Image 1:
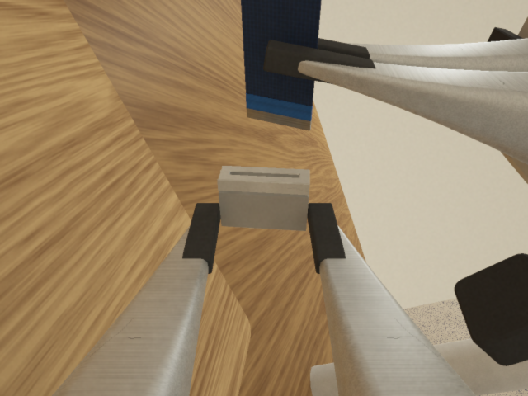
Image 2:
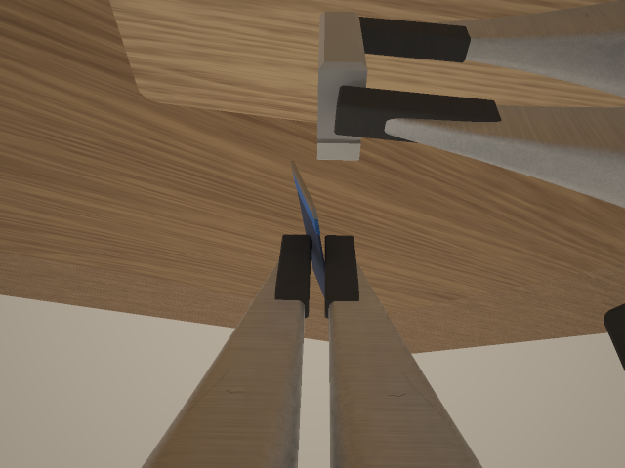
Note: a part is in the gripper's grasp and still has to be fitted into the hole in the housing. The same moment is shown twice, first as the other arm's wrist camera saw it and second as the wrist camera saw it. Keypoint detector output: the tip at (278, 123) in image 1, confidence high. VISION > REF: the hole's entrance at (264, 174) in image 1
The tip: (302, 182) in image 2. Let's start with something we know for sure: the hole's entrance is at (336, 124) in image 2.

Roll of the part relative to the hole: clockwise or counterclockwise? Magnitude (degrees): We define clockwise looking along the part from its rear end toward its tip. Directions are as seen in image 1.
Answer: 17° clockwise
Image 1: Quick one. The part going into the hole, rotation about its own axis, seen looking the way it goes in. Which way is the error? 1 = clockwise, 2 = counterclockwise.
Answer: 1
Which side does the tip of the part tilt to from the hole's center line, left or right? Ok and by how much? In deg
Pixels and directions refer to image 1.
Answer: 0°
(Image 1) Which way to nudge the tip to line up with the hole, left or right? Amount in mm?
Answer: 5.0 mm left
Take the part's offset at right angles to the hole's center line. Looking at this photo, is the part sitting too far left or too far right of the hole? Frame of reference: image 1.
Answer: It's sitting too far right.
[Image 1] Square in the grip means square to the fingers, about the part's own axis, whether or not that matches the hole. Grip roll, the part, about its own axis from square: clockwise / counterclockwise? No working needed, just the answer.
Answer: Clockwise
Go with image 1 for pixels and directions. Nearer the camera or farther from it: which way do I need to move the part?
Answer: Nearer the camera.
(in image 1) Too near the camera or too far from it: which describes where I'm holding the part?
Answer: Too far from it.
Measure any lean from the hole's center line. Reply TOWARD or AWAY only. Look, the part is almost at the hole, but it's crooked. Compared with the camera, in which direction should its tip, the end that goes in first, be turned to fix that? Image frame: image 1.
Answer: TOWARD
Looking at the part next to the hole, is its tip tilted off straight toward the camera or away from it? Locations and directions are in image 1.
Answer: Its tip is tilted off away from the camera.
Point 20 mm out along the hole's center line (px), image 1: (264, 125)
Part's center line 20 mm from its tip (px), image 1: (278, 72)
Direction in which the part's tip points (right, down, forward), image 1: [0.02, 0.72, 0.70]
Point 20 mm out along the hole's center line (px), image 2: (334, 183)
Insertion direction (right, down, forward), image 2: [0.00, -0.72, -0.69]
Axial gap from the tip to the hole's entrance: 16.7 mm
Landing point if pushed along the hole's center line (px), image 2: (301, 132)
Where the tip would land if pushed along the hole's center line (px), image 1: (277, 161)
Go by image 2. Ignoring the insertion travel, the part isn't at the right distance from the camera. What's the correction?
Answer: Move it farther from the camera.
